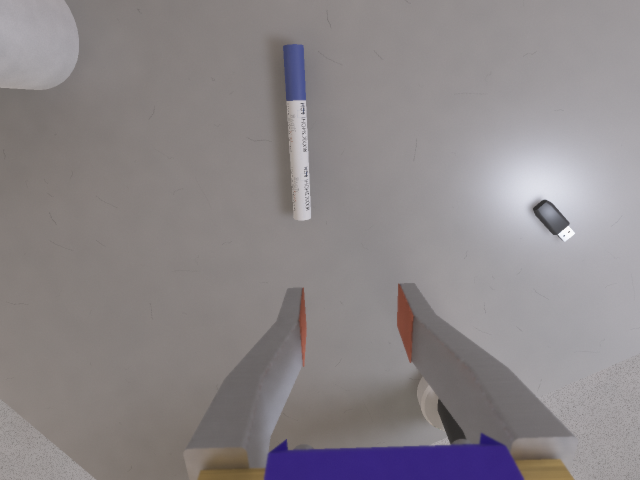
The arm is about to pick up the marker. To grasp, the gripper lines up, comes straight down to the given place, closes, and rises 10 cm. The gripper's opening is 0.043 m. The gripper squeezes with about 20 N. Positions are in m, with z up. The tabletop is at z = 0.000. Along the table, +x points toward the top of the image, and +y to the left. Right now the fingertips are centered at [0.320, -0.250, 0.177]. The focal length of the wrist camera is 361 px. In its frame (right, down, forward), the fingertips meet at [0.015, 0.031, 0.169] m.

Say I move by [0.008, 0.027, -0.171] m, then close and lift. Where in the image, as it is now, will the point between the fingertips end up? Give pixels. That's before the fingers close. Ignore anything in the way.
[307, 200]

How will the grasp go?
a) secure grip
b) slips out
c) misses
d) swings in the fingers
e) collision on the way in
a

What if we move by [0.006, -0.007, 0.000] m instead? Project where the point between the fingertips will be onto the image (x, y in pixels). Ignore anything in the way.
[367, 294]

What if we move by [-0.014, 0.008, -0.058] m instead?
[330, 278]

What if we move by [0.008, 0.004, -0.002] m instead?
[342, 288]

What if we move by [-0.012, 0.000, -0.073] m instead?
[342, 265]
